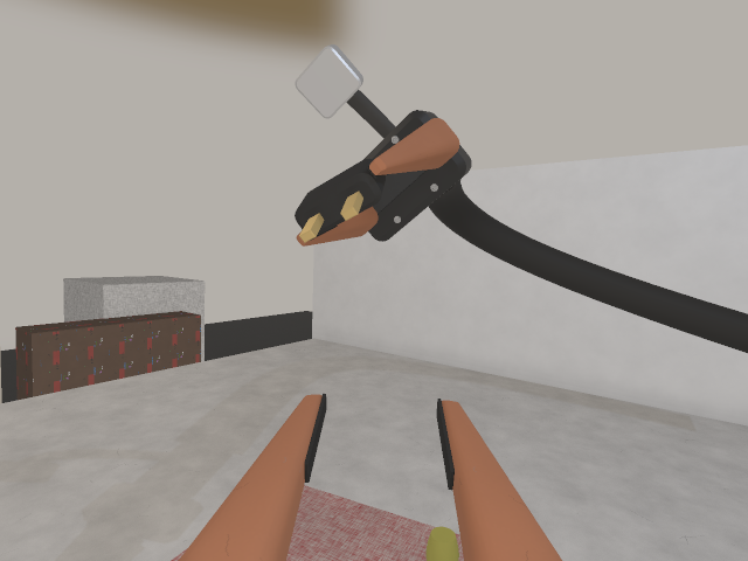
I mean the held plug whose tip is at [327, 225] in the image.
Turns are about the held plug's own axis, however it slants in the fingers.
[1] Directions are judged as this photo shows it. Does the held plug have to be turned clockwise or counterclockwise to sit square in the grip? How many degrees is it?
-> Counterclockwise, 14°
